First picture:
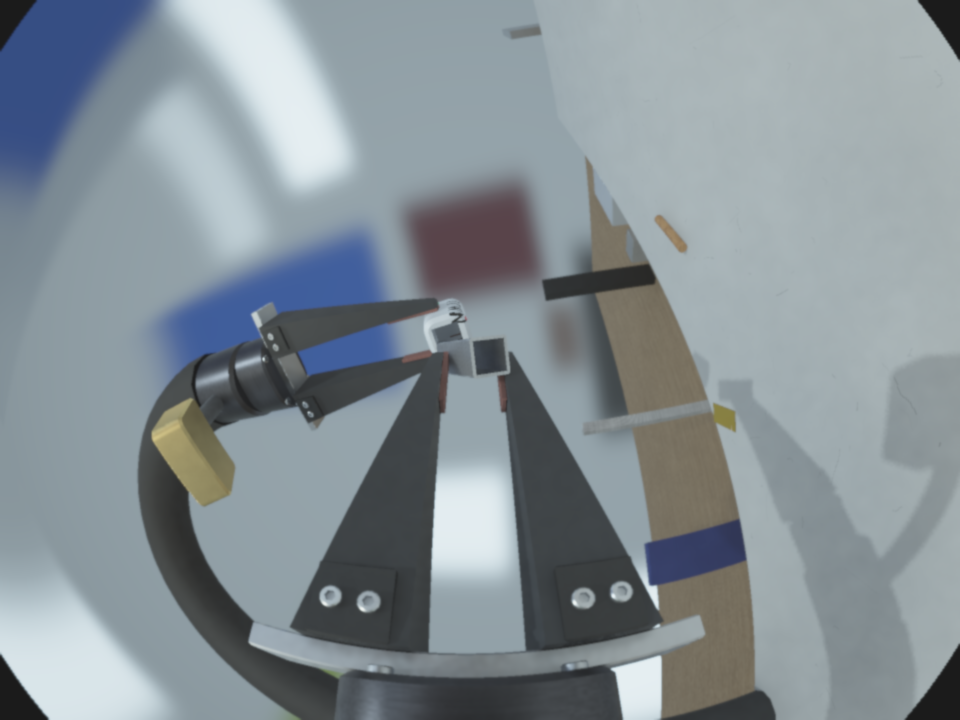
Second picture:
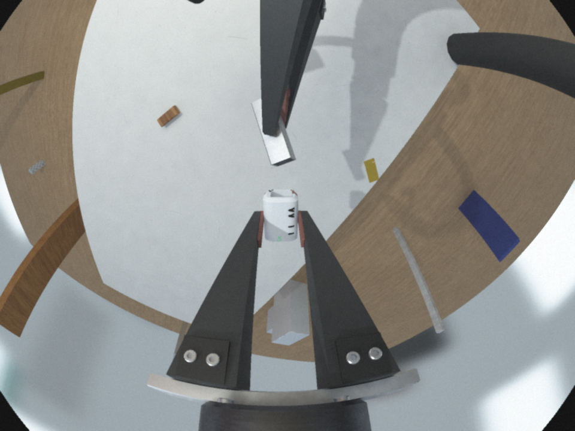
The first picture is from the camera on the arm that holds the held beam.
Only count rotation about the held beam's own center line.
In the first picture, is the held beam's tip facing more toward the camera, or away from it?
Away
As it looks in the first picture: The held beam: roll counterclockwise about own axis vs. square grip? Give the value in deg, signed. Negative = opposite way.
6
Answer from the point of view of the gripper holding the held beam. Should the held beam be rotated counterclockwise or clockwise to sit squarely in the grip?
Clockwise
